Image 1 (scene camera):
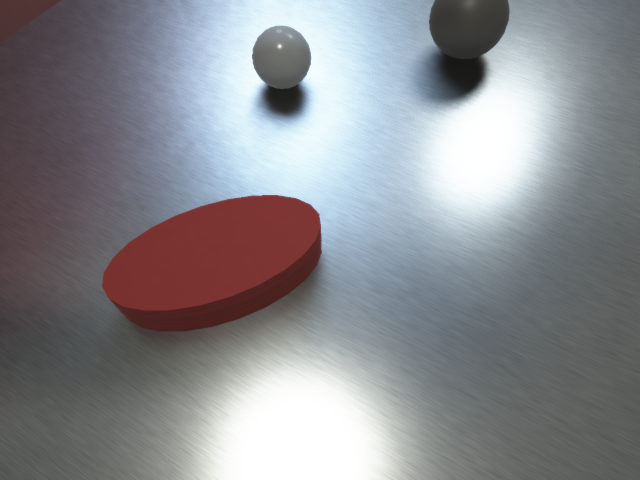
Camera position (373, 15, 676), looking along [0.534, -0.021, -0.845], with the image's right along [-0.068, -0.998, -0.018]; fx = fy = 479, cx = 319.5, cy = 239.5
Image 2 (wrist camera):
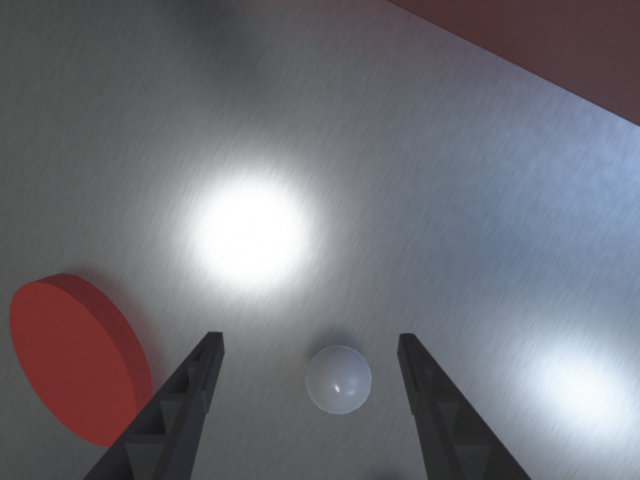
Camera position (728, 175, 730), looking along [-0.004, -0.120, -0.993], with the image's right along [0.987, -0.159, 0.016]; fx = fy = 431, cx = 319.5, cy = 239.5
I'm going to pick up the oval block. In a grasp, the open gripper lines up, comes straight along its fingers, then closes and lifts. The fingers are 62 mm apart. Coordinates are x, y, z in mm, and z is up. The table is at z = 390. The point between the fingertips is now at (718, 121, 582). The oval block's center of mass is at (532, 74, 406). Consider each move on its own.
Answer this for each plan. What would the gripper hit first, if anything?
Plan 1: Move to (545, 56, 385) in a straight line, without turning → The oval block
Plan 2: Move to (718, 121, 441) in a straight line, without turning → Nothing
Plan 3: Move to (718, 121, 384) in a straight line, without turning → The table
